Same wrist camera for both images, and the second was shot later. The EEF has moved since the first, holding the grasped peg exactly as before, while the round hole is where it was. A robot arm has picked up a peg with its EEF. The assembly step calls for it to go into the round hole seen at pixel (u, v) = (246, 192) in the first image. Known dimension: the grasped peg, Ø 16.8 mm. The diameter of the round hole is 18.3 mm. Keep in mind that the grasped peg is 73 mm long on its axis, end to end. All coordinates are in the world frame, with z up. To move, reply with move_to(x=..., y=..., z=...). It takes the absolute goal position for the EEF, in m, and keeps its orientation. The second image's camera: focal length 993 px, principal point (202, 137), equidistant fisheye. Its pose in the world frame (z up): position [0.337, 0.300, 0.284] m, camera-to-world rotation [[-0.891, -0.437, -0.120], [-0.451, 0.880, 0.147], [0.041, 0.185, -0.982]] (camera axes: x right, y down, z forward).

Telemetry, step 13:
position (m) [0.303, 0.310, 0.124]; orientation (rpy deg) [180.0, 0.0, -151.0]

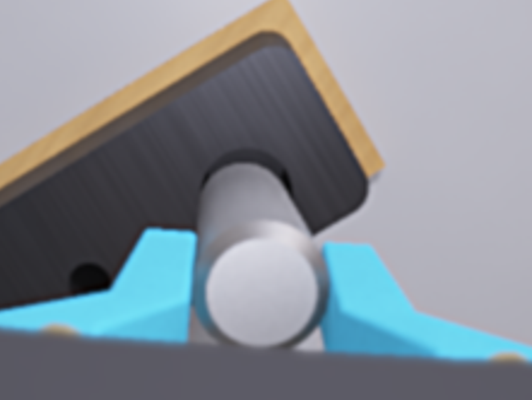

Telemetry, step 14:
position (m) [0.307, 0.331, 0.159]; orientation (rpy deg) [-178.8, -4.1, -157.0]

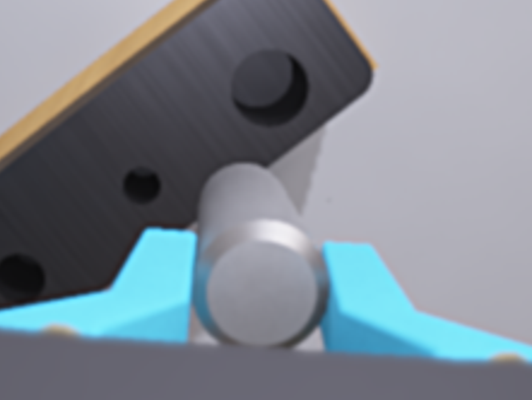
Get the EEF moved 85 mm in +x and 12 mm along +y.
move_to(x=0.392, y=0.343, z=0.159)

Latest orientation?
[-178.8, -4.1, -157.0]

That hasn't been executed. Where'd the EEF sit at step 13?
[0.303, 0.310, 0.124]
